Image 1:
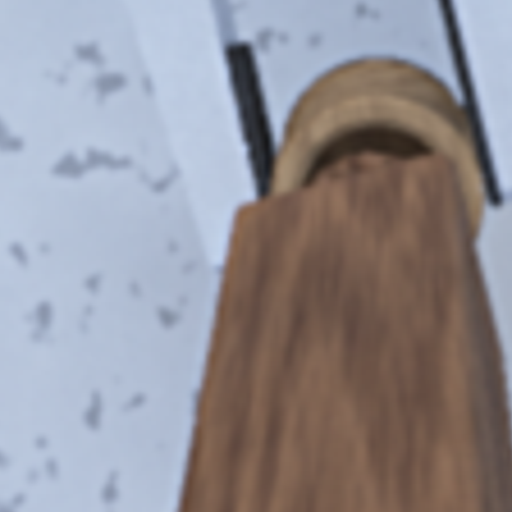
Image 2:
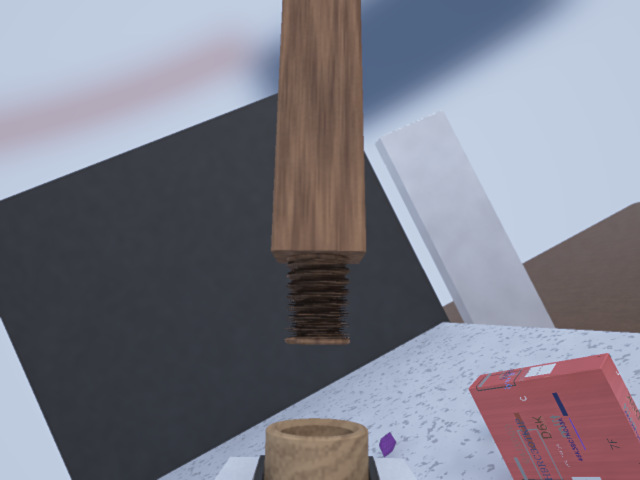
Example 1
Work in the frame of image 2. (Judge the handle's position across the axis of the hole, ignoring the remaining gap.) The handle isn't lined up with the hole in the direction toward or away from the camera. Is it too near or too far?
Too near
